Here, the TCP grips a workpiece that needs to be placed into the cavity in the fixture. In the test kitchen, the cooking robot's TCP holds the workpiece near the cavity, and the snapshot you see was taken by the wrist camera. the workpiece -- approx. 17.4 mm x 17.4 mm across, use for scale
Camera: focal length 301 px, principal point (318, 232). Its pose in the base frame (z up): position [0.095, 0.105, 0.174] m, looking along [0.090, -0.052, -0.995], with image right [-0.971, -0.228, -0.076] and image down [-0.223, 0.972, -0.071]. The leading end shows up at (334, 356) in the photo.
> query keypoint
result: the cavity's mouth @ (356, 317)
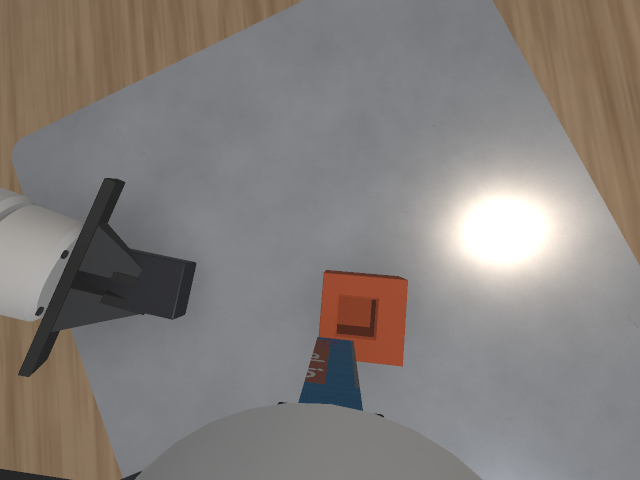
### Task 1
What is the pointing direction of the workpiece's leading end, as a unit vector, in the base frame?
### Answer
[0.00, 0.00, -1.00]

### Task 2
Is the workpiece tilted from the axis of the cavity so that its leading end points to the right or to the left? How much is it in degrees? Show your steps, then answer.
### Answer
Leading end at (334, 356)
30 mm back along its center line: (332, 383)
If it were straight, that would be at (332, 383)
The difference has a component of 0.0 px to the left
At about 2.6 px/mm, that's 0.0 / 2.6 = 0.0 mm
Its rear end leans asin(0.0 / 30) = 0° that way
Final answer: 0°

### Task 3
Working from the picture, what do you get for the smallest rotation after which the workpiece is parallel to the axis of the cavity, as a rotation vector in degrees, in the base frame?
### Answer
[0, 0, 0]

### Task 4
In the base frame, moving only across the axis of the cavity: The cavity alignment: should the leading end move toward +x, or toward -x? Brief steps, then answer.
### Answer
Move to the right ≈ 11.8 mm, along [-0.97, -0.23, 0.00]
Move toward the bottom of the picture ≈ -14.9 mm, along [-0.23, 0.97, 0.00]
x: 11.8 × -0.97 + -14.9 × -0.23 = -8.0 mm
Final answer: -x

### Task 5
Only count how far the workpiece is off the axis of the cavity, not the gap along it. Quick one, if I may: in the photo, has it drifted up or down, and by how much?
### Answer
Down, 14.9 mm

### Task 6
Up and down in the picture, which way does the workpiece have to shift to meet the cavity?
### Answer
Up
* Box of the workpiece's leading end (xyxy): [316, 338, 351, 374]
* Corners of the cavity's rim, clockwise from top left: (339, 296), (376, 300), (373, 337), (336, 334)
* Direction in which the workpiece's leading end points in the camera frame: [0.08, 0.07, 0.99]

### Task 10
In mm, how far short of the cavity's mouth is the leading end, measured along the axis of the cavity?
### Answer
Can't tell exactly when looking along the axis: about 4 to 22 mm. A look from the side would help.
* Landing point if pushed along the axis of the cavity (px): (335, 344)
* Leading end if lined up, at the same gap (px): (358, 325)
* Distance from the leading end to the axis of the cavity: 19.0 mm
